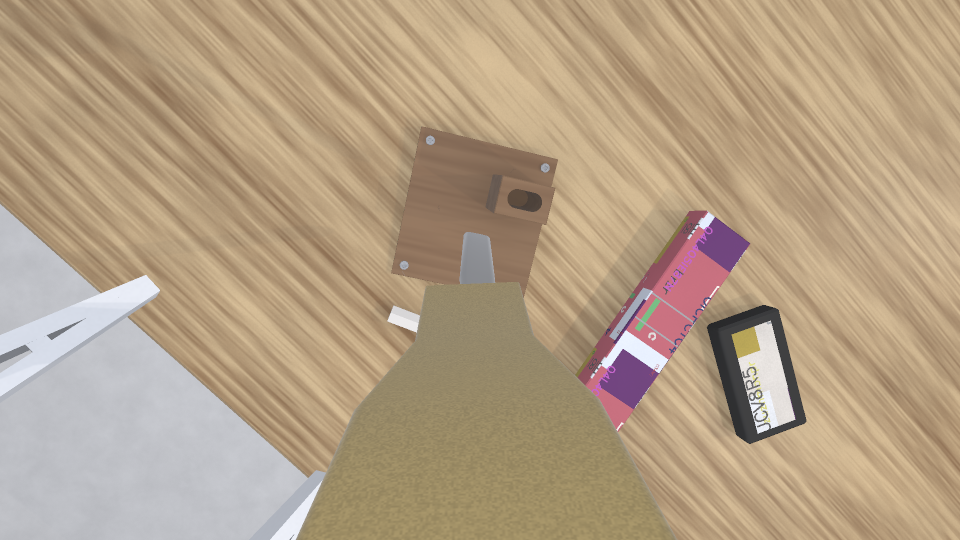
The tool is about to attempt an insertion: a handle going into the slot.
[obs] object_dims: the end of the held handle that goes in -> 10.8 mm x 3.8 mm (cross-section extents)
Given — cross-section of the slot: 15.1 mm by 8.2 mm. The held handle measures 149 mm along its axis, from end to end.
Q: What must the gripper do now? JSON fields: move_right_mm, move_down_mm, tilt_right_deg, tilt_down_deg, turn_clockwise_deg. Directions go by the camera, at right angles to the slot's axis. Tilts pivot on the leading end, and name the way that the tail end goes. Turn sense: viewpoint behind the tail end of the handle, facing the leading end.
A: {"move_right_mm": 21.5, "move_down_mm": -13.6, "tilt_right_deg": 5, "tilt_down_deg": -5, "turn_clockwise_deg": 1}

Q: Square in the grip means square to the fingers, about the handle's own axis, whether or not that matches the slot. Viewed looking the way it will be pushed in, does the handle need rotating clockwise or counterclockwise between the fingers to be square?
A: counterclockwise

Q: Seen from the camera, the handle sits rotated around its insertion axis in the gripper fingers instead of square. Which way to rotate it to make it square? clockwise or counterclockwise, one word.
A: counterclockwise
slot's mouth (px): (524, 200)
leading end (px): (476, 236)
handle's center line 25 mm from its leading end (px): (477, 251)

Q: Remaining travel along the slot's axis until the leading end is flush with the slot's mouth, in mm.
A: Hard to tell from nearly end-on: about 0 to 24 mm. A side view would settle it.
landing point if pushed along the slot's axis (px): (474, 232)
